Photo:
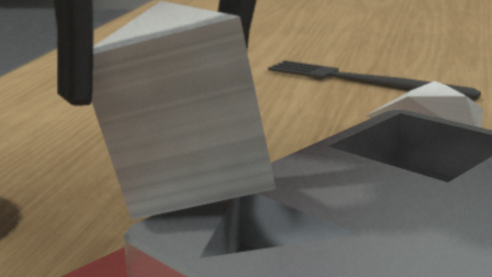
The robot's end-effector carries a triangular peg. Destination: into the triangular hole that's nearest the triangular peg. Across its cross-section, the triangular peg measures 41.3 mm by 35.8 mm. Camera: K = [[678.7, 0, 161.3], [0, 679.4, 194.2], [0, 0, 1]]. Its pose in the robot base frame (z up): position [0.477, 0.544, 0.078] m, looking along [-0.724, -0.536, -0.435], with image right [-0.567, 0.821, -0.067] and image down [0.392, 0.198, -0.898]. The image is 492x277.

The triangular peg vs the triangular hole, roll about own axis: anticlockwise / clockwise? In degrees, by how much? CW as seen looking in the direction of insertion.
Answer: 12° clockwise

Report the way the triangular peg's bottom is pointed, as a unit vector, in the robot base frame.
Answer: [-0.16, 0.12, -0.98]

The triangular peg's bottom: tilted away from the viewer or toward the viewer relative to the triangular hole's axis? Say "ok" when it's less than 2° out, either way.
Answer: Away

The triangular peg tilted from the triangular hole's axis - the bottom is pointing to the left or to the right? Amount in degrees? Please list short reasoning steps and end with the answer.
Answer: Bottom at (201,183)
30 mm back along its center line: (176,90)
If it were straight, that would be at (196,84)
The difference has a component of 20.5 px to the left
At about 3.65 px/mm, that's 20.5 / 3.65 = 5.6 mm
Its top leans asin(5.6 / 30) = 11° that way, so its bottom points to the right
Answer: 11° right

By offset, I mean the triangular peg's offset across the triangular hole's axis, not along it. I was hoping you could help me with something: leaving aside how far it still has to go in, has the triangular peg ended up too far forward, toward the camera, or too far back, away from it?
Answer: back

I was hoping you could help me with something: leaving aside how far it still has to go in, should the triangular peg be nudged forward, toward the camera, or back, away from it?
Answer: forward

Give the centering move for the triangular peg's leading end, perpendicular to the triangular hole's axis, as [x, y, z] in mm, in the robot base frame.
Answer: [5.4, 23.6, 0.0]

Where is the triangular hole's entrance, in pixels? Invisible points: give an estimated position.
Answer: (265,224)

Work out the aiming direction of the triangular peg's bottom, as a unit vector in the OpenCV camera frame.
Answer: [0.26, 0.84, 0.47]

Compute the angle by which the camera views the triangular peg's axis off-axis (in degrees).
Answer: 62

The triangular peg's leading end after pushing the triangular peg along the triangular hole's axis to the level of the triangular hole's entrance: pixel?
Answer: (202,198)

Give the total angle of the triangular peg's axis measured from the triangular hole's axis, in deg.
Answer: 12
